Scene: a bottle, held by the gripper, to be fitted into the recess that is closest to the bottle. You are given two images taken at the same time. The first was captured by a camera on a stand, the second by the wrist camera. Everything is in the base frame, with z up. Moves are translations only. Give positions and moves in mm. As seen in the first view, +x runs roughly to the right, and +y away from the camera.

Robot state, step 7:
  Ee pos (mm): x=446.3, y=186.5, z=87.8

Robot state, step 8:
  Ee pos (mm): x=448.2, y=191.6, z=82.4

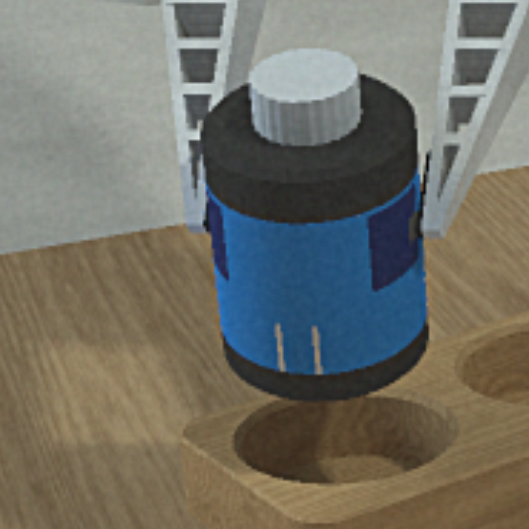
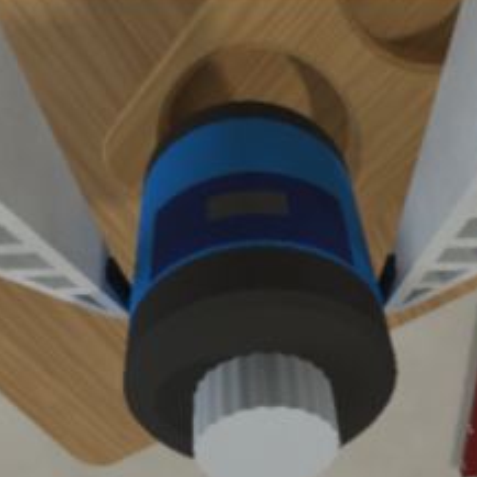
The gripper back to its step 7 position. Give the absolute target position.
x=446.3, y=186.5, z=87.8
